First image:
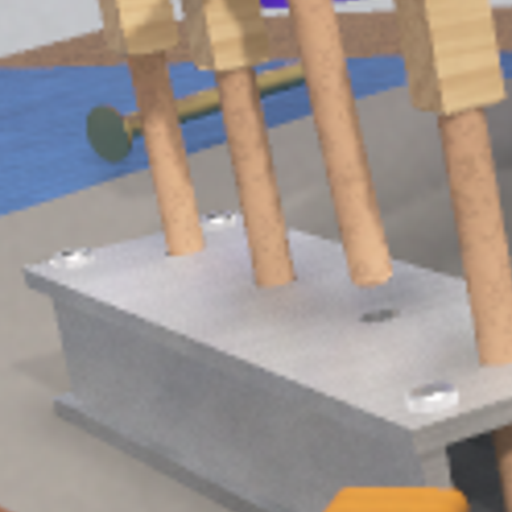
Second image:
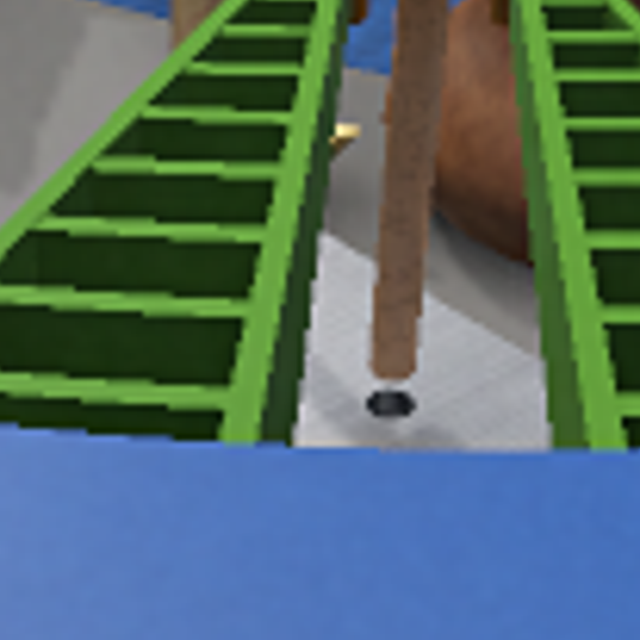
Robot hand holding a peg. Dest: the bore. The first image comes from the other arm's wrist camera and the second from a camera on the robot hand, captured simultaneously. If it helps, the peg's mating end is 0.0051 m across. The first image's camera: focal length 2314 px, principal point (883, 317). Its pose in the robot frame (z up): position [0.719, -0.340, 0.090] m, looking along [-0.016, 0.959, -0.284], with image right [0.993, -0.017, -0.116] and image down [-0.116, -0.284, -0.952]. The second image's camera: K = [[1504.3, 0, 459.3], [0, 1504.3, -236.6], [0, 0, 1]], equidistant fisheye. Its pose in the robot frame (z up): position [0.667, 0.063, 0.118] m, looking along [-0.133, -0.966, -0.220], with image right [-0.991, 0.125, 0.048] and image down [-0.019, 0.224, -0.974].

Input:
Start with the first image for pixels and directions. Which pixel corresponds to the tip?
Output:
(373, 283)
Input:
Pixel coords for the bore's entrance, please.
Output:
(379, 316)
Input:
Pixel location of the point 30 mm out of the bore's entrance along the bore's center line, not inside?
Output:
(334, 74)
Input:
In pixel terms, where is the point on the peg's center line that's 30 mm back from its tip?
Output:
(318, 40)
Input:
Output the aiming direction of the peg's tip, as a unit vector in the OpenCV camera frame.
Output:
[0.16, 0.95, 0.28]
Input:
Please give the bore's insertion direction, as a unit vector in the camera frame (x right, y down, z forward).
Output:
[0.12, 0.95, 0.28]
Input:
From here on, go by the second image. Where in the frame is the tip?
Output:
(391, 373)
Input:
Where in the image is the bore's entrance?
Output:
(390, 404)
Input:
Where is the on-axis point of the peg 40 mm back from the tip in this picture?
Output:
(420, 35)
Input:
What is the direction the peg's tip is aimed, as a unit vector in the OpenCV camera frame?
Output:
[-0.09, 0.97, 0.22]
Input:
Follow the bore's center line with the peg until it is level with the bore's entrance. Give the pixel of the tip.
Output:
(390, 403)
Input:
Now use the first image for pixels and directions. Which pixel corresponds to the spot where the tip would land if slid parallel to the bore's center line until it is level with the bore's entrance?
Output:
(379, 316)
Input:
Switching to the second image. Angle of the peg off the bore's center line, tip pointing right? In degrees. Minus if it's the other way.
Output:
-2
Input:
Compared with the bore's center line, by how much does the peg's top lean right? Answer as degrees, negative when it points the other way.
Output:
2
